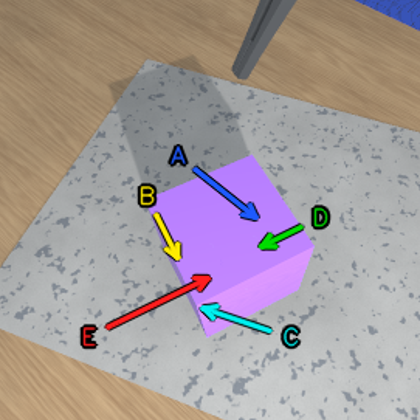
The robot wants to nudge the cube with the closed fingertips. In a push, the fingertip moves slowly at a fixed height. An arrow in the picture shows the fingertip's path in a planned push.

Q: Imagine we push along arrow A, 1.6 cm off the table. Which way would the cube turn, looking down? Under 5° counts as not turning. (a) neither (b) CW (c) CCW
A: b
